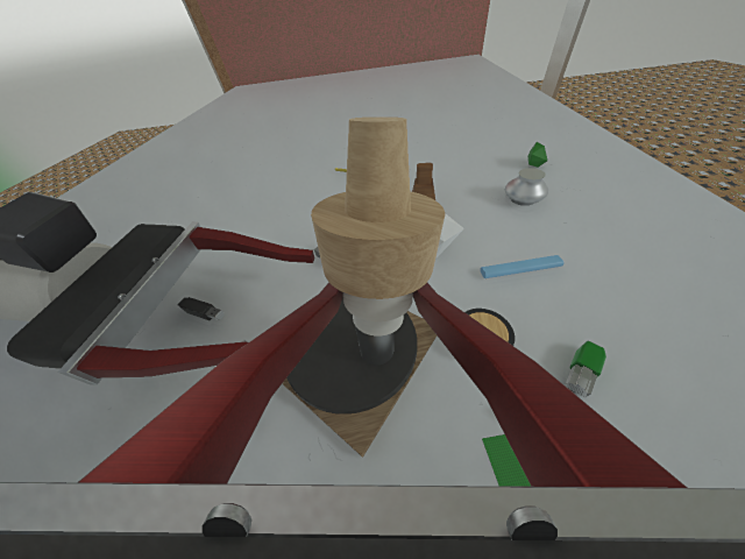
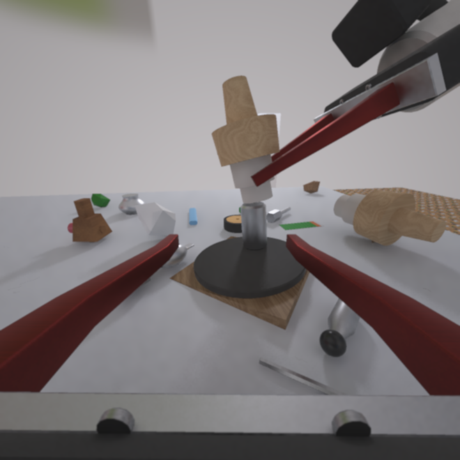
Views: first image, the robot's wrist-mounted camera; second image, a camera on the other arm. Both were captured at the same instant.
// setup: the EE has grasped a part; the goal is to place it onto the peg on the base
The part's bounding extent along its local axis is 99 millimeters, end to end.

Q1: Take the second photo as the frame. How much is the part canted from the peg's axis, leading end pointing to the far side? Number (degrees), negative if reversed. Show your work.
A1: If it were straight, the part would be seen about 78° from end-on
It's seen about 80° from end-on
Its tail end leans 80 - 78 = 2° to the far side, so its leading end points to the near side
Final answer: -2
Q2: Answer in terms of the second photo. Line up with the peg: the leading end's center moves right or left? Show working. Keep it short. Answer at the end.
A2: Leading end at (257, 199), peg at (252, 203)
Gap along the axis ≈ 3.4 mm
Pushed straight on, it lands at (257, 202)
Its miss has a component of 4.9 px right
Scale that way ≈ 1.04 px/mm
Offset = 4.9 / 1.04 = 4.7 mm
Final answer: Left
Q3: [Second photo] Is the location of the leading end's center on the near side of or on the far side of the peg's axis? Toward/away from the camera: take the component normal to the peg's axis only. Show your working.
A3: The second photo: leading end at (257, 199), peg at (252, 203)
The first photo: leading end at (378, 316), peg at (373, 313)
Let g be the gap along the axis, d the offset away from the second photo's camera, and s the offset to the right in the second photo
s ≈ 4.7 mm
In the second photo it looks 4.2 mm out along the axis: 0.97 g + 0.22 d = 4.2
In the first photo it looks 2.6 mm across the axis (right is positive): 0.96 d - 0.27 s = 2.6
Solving: g = 3.4 mm, d = 4.0 mm
Final answer: Far side
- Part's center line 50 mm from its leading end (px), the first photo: (377, 240)
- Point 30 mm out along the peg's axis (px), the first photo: (369, 278)
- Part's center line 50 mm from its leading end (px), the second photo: (246, 144)
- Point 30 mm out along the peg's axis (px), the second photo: (251, 171)
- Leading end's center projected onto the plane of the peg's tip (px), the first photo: (378, 320)
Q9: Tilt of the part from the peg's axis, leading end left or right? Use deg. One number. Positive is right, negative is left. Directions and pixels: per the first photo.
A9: -4
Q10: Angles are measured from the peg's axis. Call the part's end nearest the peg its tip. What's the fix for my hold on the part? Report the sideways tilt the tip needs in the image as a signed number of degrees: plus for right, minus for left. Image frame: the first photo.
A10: 4°
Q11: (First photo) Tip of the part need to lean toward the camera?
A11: No
